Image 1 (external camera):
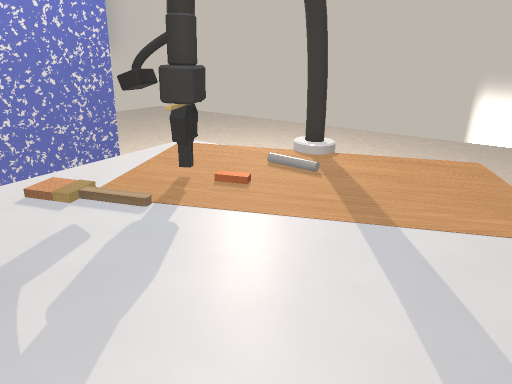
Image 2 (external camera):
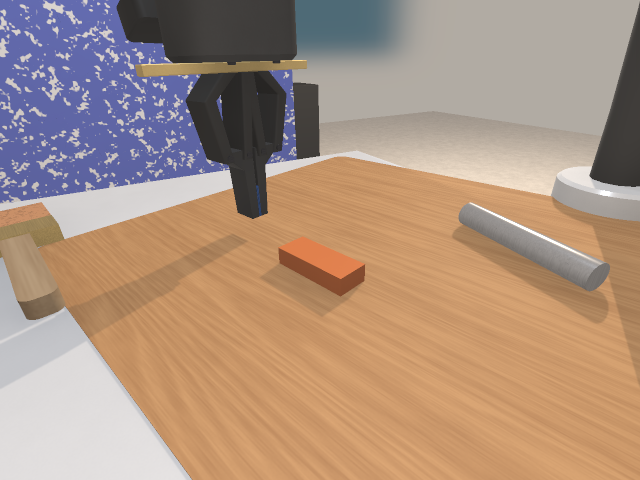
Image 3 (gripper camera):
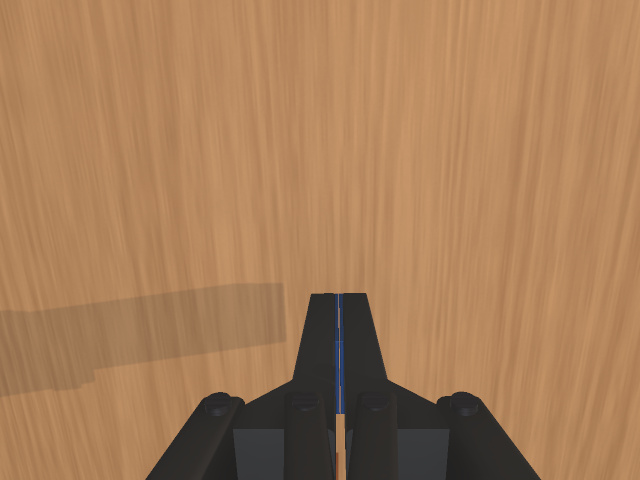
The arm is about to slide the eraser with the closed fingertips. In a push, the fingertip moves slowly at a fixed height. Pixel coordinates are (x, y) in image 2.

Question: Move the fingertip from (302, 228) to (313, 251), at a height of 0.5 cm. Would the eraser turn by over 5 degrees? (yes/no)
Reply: yes
